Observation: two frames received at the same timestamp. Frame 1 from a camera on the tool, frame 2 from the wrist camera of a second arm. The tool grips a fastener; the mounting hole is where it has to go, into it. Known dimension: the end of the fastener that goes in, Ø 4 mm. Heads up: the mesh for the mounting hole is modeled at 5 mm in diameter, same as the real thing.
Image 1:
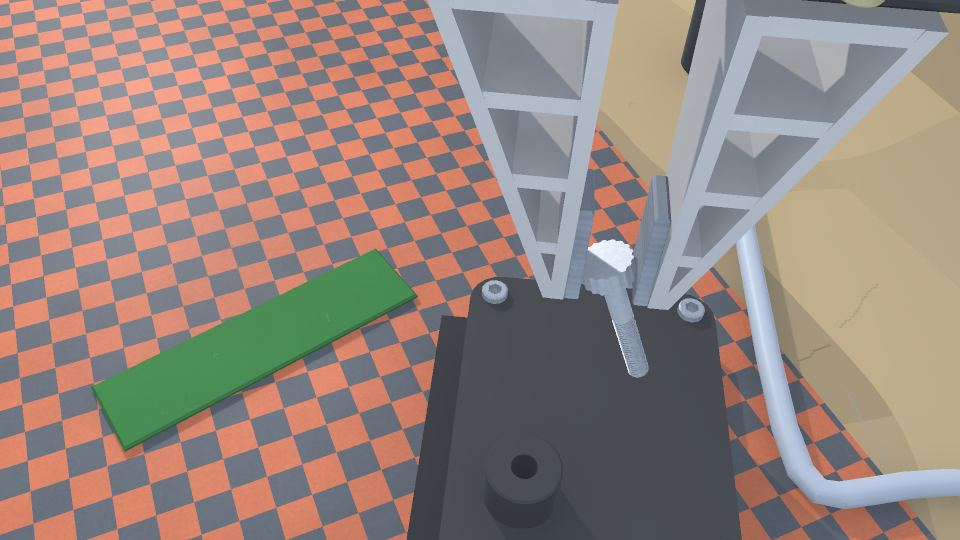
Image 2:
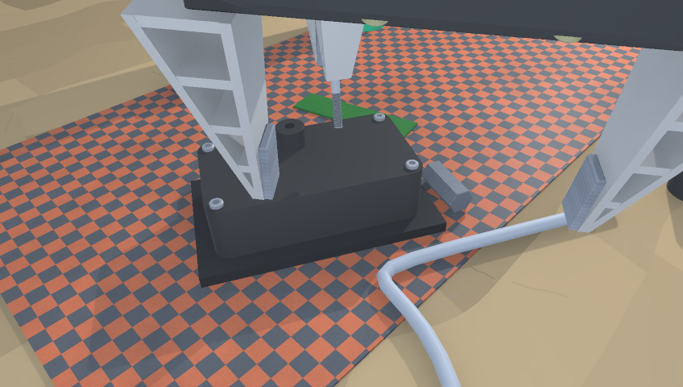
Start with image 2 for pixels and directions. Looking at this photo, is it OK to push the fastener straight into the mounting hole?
Not yet. Swing the fastener's back end 21° closer to the camera, pivoting on its tip. Move the fastener 22.4 mm left and 16.0 mm farther from the camera. Then slide it straight in.
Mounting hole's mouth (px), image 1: [524, 466]
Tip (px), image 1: [638, 369]
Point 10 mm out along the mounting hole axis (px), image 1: [528, 438]
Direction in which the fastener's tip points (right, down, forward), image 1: [0.31, 0.70, 0.64]
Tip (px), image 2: [338, 127]
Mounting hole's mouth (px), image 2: [289, 125]
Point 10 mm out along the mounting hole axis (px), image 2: [287, 107]
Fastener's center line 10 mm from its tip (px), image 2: [336, 104]
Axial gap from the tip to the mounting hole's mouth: 7.1 mm
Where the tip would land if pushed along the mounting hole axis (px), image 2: [338, 140]
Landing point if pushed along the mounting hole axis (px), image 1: [632, 390]
